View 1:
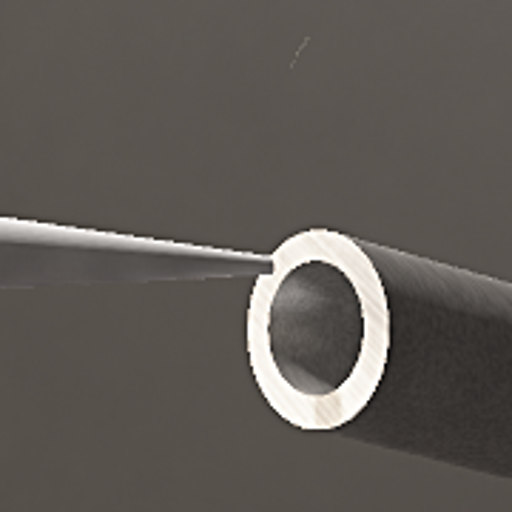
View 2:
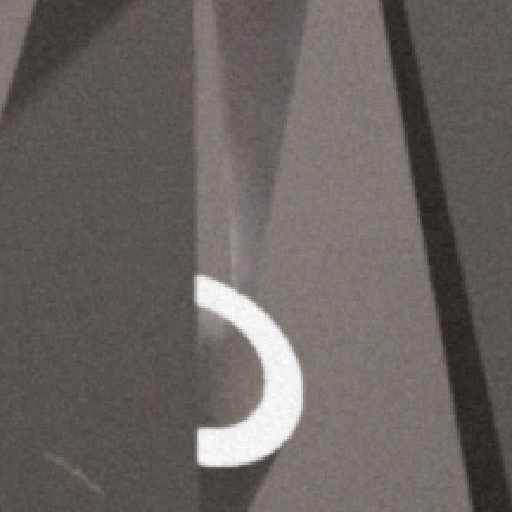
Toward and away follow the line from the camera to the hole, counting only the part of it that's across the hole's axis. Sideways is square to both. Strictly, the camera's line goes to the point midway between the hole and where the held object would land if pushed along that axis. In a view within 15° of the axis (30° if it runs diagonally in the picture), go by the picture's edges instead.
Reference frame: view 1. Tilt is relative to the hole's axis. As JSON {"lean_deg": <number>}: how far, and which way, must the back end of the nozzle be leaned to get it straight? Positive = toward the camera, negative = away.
{"lean_deg": 12}
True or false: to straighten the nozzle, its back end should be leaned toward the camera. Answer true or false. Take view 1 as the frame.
true
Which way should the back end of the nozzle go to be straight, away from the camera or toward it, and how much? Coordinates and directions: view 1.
Toward the camera, 12 degrees.
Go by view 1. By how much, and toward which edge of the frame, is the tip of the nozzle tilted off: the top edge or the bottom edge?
12° toward the top edge
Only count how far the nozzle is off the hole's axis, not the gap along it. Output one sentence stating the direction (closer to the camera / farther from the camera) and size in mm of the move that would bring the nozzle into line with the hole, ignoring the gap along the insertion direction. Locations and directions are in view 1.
Move it 0.9 mm closer to the camera.
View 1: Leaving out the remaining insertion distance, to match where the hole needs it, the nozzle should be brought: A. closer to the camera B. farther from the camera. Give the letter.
A
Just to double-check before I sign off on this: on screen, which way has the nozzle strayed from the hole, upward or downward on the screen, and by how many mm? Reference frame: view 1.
Upward, 4.8 mm
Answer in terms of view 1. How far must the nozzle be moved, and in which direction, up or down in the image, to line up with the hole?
4.8 mm down
